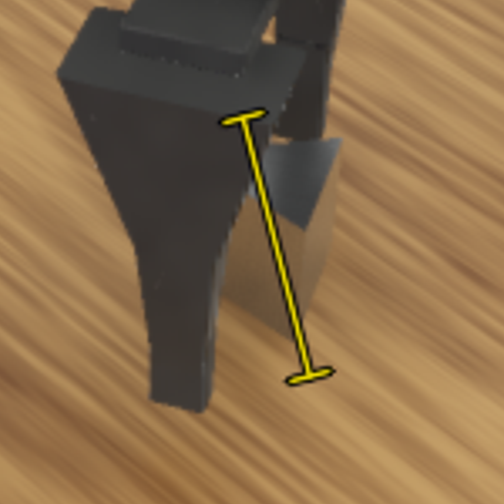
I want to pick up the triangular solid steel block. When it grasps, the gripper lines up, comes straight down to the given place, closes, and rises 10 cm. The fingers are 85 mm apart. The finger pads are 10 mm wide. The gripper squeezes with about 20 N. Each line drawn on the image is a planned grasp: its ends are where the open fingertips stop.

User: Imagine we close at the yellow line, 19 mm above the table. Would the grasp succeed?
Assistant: Yes
